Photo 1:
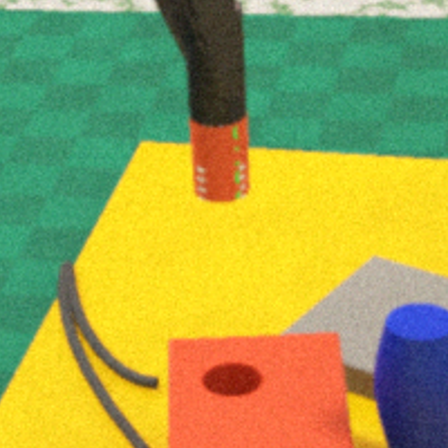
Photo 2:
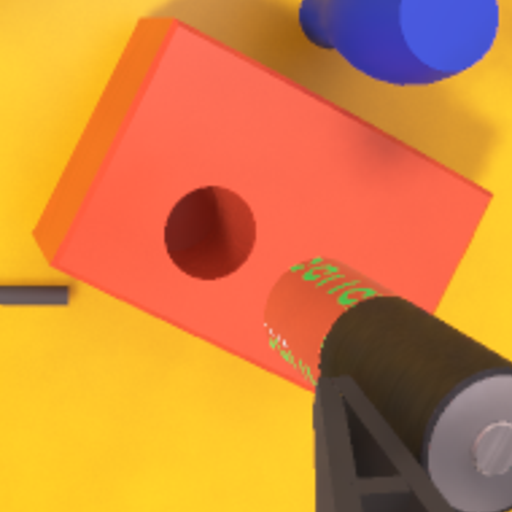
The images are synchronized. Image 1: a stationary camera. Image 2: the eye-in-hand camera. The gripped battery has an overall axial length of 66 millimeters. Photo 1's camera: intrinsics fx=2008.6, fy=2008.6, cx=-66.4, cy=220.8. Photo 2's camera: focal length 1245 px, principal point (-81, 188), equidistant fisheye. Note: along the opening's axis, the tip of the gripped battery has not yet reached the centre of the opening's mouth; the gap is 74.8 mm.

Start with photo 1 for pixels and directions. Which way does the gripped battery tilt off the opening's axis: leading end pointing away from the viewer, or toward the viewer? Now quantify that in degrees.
0°
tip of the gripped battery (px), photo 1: (222, 190)
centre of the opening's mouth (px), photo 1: (232, 379)
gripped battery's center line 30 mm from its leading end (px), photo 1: (217, 107)
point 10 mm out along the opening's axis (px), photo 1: (231, 355)
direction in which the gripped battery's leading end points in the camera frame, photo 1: [0.12, 0.86, 0.49]
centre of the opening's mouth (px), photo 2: (210, 233)
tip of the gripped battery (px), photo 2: (317, 313)
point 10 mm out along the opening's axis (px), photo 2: (221, 241)
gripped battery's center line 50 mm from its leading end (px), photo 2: (442, 406)
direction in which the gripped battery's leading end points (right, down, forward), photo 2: [-0.01, -0.14, 0.99]
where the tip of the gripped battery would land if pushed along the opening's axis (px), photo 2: (210, 235)
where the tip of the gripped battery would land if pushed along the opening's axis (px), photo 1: (231, 379)
